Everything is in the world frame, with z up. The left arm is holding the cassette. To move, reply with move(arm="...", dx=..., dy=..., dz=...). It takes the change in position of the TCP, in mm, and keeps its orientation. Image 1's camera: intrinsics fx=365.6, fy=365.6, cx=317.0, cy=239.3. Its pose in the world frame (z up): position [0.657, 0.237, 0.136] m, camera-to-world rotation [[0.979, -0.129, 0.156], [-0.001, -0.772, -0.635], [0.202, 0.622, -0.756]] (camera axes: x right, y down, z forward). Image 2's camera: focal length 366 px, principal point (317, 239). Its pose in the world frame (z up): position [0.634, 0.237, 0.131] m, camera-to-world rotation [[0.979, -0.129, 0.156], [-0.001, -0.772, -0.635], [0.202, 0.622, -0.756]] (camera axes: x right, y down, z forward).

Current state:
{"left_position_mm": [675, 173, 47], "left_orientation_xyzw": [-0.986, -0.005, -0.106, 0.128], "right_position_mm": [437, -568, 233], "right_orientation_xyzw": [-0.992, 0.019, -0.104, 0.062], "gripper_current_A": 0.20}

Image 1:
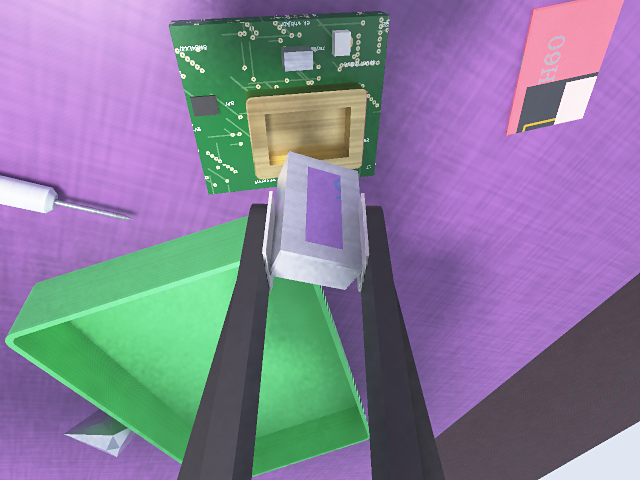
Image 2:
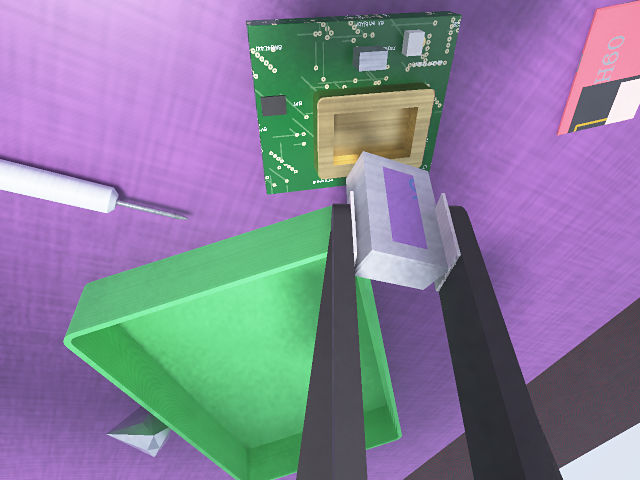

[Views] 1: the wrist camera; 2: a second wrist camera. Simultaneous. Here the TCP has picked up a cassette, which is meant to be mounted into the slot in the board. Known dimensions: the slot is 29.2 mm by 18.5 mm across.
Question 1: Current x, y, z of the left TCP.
[675, 173, 47]

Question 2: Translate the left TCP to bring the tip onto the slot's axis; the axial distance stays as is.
move(arm="left", dx=0, dy=7, dz=0)
